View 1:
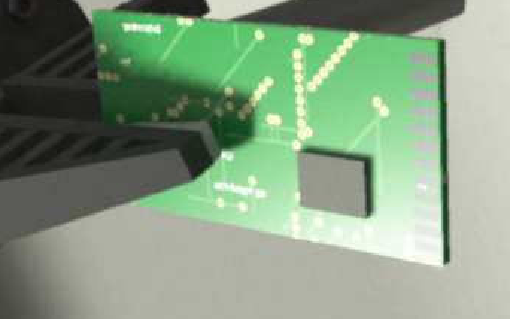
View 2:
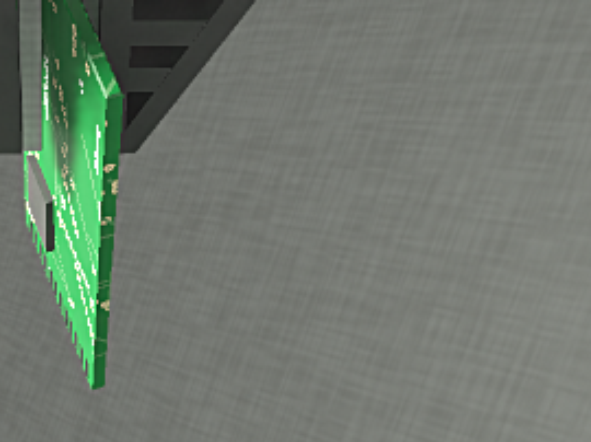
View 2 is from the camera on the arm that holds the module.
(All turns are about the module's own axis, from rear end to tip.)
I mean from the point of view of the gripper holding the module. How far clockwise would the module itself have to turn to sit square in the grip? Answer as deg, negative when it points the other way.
19
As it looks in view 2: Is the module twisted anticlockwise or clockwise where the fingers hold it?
anticlockwise
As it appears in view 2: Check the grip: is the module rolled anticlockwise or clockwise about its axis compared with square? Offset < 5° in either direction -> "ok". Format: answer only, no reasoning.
anticlockwise
